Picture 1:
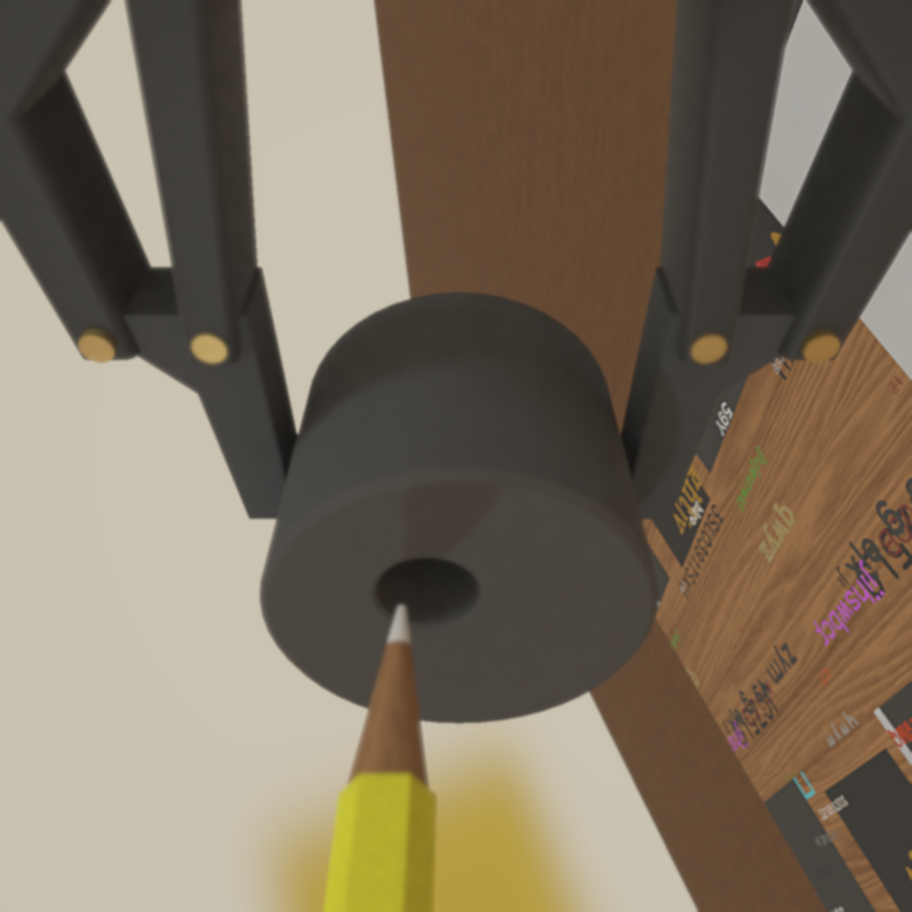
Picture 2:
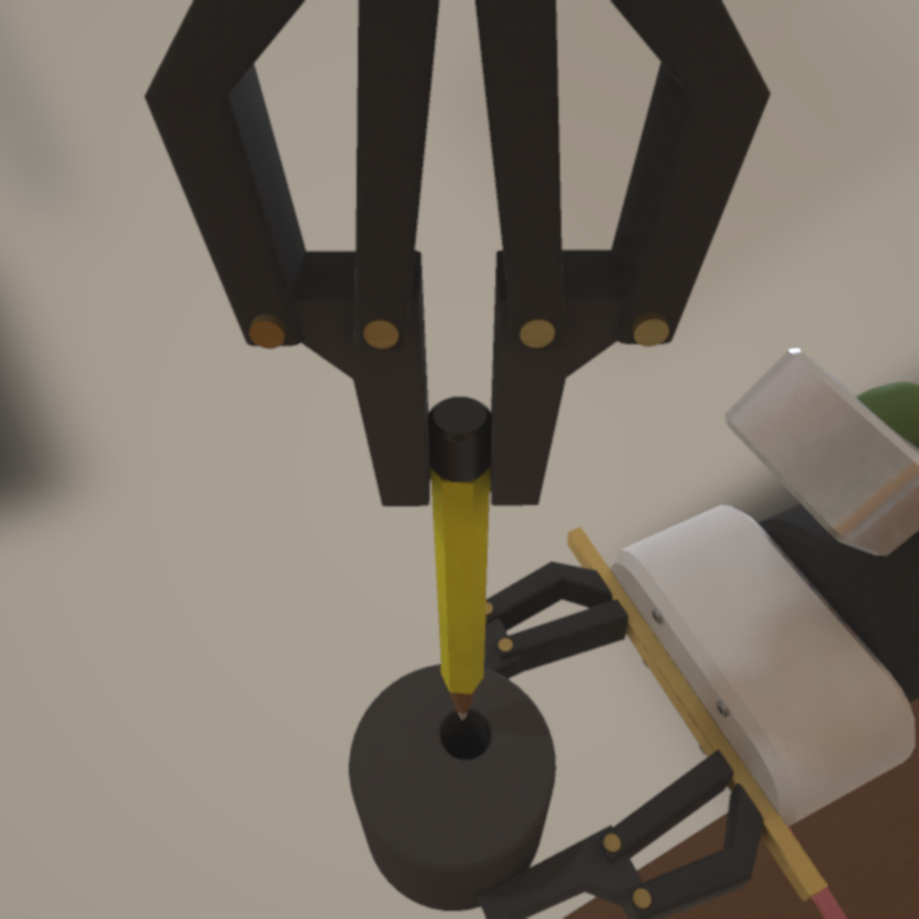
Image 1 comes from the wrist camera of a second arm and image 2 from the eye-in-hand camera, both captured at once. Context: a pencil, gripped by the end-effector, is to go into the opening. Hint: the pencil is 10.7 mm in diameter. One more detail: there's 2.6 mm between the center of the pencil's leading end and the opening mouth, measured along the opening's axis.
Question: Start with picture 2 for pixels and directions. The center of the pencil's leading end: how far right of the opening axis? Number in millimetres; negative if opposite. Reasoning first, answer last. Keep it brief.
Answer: Leading end at [462, 718], opening at [465, 733]
Gap along the axis ≈ 2.6 mm
Pushed straight in, it lands at [462, 722]
Its miss has a component of 3.0 px left
Scale that way ≈ 3.58 px/mm
Offset = 3.0 / 3.58 = 0.8 mm
Final answer: -0.8
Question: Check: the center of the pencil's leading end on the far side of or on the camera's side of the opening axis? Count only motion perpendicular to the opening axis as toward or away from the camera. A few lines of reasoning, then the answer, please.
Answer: Picture 2: leading end at [462, 718], opening at [465, 733]
Picture 1: leading end at [401, 607], opening at [427, 595]
Let g be the gap along the axis, d the offset away from picture 2's camera, and s the offset to the right in picture 2
s ≈ -0.8 mm
In picture 2 it looks 4.1 mm out along the axis: 0.38 g + 0.93 d = 4.1
In picture 1 it looks 1.7 mm out along the axis: 0.77 g - 0.23 d - 0.59 s = 1.7
Solving: g = 2.6 mm, d = 3.3 mm
Final answer: Far side
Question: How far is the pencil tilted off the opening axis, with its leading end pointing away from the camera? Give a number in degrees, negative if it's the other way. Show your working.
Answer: Leading end at [462, 718]
50 mm back along its center line: [461, 626]
If it were straight, that would be at [462, 627]
The difference has a component of 0.8 px away from the camera
At about 3.87 px/mm, that's 0.8 / 3.87 = 0.2 mm
Its back end leans asin(0.2 / 50) = 0° that way
Final answer: 0
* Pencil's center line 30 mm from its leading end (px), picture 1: [384, 837]
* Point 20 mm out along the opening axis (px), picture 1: [422, 729]
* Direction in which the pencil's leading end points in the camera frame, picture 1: [0.00, -0.65, 0.76]
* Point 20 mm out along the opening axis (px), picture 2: [465, 702]
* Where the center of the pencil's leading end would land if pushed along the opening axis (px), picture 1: [402, 592]
